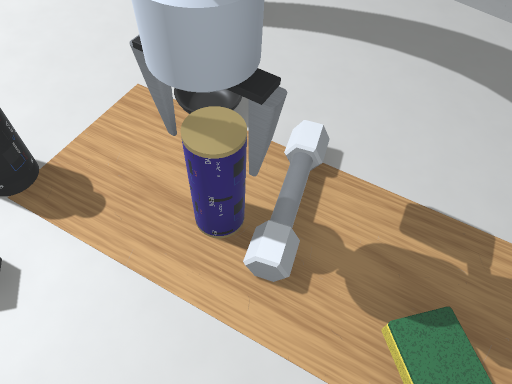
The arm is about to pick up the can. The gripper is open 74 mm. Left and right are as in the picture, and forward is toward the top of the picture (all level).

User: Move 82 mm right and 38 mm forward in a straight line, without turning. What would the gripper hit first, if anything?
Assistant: The can
